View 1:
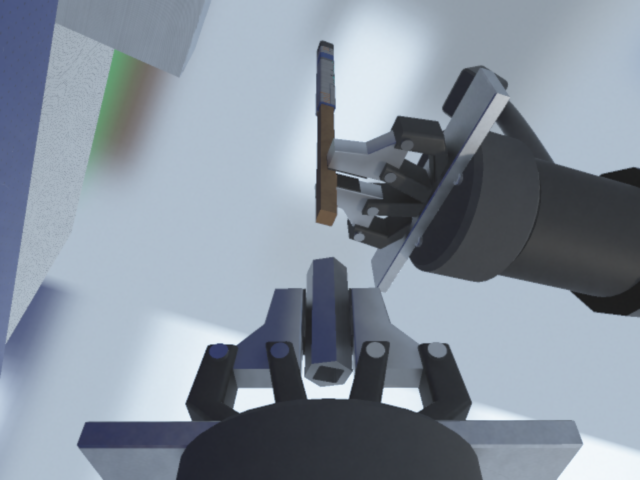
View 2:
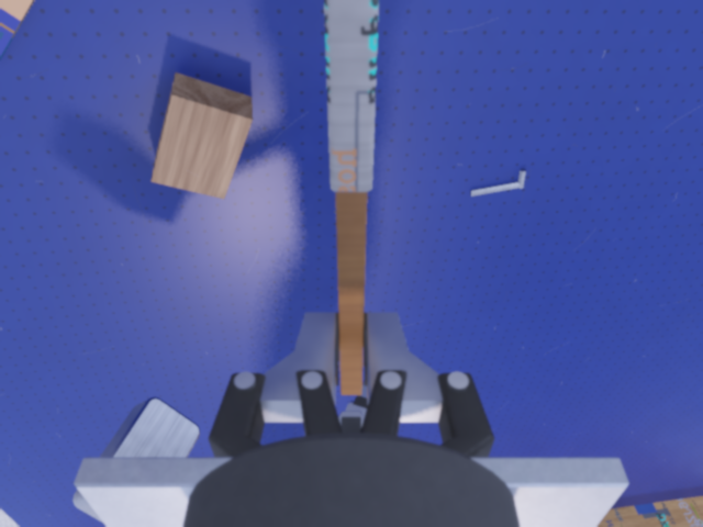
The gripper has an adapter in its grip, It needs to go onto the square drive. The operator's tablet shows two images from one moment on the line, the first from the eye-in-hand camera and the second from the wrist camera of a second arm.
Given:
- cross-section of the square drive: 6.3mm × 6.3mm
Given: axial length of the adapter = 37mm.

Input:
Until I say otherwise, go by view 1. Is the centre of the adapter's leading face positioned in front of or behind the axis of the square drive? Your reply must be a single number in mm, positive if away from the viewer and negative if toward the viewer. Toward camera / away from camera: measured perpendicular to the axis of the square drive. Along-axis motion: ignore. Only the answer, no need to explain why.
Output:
0

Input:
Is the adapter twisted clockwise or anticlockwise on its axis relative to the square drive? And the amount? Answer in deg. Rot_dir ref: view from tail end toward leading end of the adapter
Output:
0°
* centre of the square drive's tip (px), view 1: (326, 218)
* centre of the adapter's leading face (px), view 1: (326, 269)
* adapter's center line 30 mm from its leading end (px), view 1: (327, 350)
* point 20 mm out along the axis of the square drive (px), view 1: (326, 258)
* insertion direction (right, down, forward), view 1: [0.01, -0.68, 0.74]
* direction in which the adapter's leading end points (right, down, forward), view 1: [0.00, -0.68, 0.74]
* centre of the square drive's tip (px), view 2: (351, 385)
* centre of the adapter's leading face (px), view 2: (351, 425)
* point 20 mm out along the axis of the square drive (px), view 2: (351, 418)
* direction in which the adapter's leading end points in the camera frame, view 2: [0.00, -0.70, -0.71]
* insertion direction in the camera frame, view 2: [0.00, -0.70, -0.72]
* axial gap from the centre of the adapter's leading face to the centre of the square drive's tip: 25 mm
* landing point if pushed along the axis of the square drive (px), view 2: (351, 385)
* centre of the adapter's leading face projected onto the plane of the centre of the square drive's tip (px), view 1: (326, 218)
